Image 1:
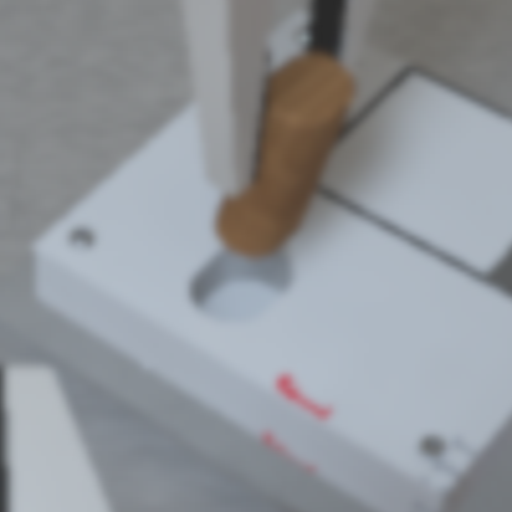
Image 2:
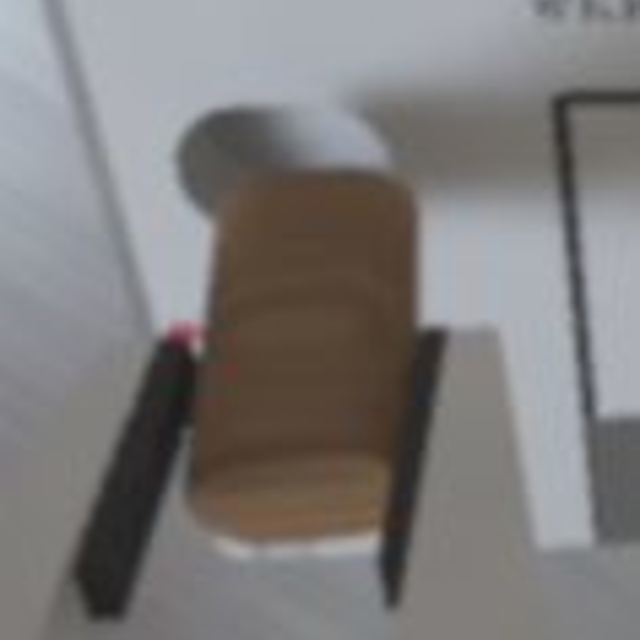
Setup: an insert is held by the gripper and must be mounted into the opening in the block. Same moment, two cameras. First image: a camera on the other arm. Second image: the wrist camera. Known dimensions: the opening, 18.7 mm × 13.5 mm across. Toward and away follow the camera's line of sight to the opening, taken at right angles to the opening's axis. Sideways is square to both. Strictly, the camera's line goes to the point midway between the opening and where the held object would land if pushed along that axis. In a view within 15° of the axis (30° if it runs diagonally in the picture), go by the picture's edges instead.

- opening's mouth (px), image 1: (241, 281)
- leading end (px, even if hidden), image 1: (257, 225)
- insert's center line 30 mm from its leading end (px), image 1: (308, 87)
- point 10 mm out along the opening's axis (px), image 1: (246, 238)
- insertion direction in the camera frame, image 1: [0.04, 0.62, 0.79]
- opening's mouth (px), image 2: (284, 172)
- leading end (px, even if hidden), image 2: (319, 213)
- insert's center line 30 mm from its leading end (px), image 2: (302, 496)
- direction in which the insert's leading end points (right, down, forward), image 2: [-0.13, -0.71, 0.69]
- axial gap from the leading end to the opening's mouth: 8.4 mm
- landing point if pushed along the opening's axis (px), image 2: (335, 160)
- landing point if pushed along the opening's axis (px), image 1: (253, 261)
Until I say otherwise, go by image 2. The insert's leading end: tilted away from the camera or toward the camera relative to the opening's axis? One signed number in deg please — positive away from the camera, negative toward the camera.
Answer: -6
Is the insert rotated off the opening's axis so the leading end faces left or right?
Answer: left
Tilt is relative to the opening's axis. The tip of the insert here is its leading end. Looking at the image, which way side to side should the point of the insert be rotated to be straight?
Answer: Right
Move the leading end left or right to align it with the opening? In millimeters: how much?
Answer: left, 3.8 mm
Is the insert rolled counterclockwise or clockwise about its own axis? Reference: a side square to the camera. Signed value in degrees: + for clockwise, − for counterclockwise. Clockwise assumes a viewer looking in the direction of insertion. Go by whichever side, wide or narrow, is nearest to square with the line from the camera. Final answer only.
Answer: -13
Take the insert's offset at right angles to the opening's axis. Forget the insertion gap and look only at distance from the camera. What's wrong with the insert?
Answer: Too close to the camera.
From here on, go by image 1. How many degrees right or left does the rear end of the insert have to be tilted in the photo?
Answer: 10° left.
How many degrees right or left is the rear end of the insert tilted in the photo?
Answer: 10° right.
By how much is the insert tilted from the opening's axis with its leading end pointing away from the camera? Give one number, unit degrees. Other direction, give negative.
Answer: 0
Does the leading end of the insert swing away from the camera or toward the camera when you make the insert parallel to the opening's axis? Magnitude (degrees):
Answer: 0 degrees
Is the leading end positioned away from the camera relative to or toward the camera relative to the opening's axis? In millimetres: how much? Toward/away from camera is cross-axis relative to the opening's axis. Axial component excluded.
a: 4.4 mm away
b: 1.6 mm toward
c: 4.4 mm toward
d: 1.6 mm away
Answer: a
